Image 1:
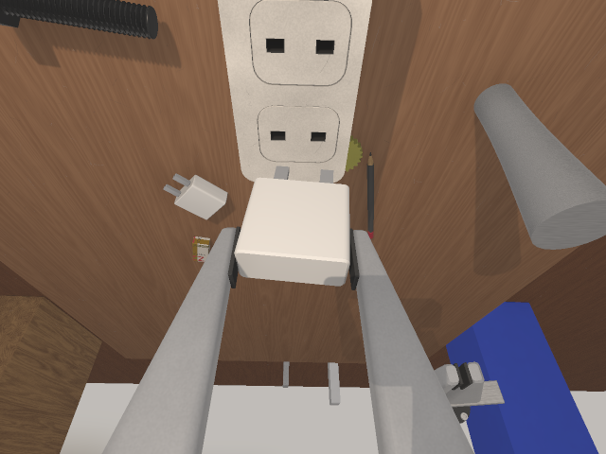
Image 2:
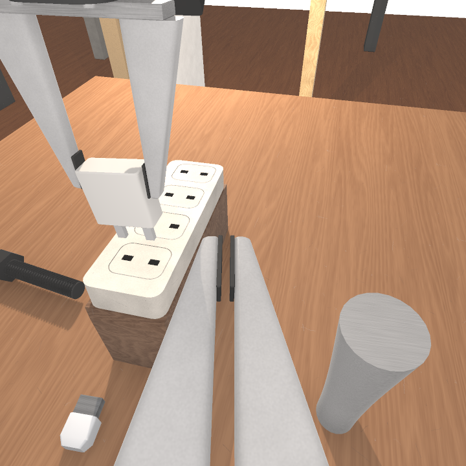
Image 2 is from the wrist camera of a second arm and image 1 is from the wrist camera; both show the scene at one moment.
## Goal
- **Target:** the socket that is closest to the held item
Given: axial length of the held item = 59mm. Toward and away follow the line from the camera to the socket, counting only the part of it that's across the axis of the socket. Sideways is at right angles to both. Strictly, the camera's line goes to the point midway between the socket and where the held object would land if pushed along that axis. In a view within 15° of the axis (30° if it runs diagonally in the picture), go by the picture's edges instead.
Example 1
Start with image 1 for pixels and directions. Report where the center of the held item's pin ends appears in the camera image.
(304, 170)
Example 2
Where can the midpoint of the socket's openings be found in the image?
(298, 136)
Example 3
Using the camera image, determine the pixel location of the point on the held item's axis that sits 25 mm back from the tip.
(300, 206)
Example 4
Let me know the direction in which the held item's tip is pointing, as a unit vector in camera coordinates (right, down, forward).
[0.09, -0.75, 0.65]
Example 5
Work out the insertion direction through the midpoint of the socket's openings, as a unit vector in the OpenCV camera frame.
[0.00, -0.74, 0.67]
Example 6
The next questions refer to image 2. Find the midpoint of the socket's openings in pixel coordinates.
(140, 260)
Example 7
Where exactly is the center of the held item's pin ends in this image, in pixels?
(137, 237)
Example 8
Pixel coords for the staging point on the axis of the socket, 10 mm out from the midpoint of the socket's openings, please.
(138, 250)
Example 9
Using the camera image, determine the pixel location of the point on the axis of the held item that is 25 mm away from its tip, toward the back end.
(127, 209)
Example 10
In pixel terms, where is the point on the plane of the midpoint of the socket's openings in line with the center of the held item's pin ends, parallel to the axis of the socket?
(143, 263)
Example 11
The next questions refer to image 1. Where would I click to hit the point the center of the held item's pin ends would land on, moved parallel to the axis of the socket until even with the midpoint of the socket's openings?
(304, 141)
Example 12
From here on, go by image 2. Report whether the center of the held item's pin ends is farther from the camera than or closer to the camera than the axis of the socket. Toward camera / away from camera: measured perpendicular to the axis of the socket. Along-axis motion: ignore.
Closer
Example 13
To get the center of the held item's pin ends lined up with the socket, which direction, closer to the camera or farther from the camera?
Farther
